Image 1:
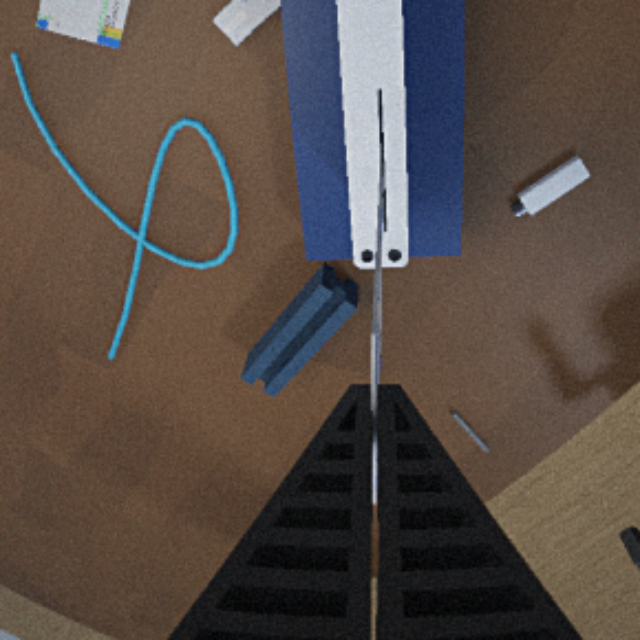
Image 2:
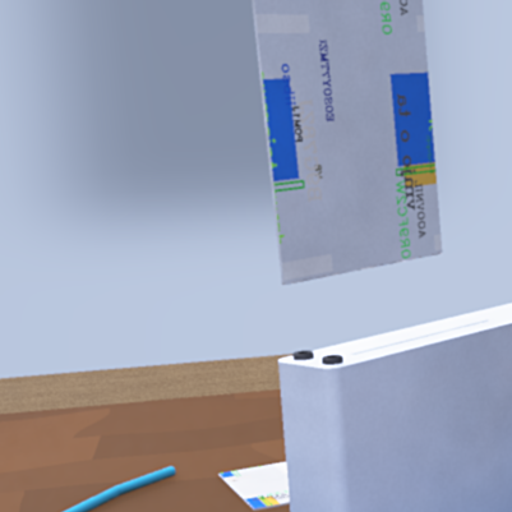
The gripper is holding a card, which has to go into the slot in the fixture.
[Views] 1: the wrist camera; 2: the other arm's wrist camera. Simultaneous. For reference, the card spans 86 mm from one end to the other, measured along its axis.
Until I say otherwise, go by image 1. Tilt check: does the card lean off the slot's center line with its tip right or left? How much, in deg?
Right, 1°

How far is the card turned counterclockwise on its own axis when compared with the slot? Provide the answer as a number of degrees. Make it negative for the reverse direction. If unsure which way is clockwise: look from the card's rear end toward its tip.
-2

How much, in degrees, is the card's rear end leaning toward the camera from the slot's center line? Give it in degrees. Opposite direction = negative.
-1

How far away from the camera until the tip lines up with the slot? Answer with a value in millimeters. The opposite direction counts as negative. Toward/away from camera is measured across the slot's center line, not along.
-19.0
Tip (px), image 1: x=381, y=237
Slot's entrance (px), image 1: x=382, y=163
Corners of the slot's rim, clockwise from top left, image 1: x=377, y=92, x=381, y=91, x=387, y=229, x=383, y=229
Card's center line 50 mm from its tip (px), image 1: x=378, y=329
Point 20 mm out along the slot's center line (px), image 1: x=383, y=184
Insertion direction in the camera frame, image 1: [0.01, -0.50, 0.87]
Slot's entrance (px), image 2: x=426, y=335
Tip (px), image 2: x=367, y=268
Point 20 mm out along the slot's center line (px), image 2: x=422, y=261
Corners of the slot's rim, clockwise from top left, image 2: x=354, y=353, x=486, y=320, x=489, y=320, x=357, y=353
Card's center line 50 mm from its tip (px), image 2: x=348, y=65
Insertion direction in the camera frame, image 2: [0.05, 0.98, 0.19]
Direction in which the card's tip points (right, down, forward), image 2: [0.08, 0.98, 0.19]
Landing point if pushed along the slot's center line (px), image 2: x=372, y=347
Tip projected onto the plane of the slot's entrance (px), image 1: x=380, y=212

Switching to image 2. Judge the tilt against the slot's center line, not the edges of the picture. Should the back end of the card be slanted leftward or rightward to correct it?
It should be slanted rightward.

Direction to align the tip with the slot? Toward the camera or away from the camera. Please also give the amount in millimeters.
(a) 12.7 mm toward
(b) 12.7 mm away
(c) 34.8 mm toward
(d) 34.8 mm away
b
